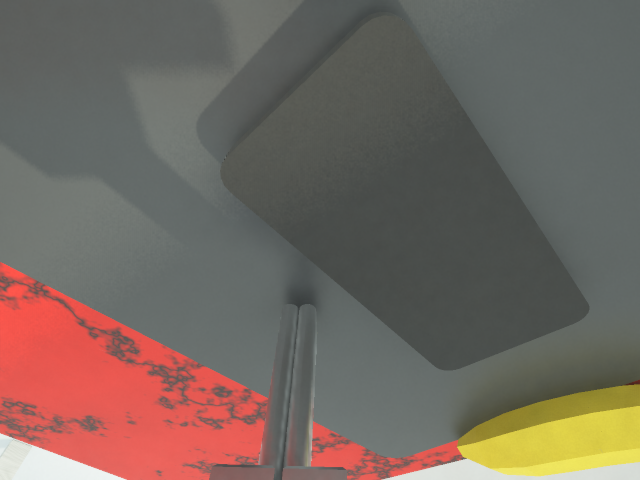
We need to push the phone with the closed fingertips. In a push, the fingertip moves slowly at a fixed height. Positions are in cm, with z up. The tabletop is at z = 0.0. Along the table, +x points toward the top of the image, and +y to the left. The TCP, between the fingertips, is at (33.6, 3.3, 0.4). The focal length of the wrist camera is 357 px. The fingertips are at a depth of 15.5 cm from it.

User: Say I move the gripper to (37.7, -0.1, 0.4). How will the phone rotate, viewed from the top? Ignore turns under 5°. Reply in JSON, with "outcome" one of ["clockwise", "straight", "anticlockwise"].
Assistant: {"outcome": "clockwise"}
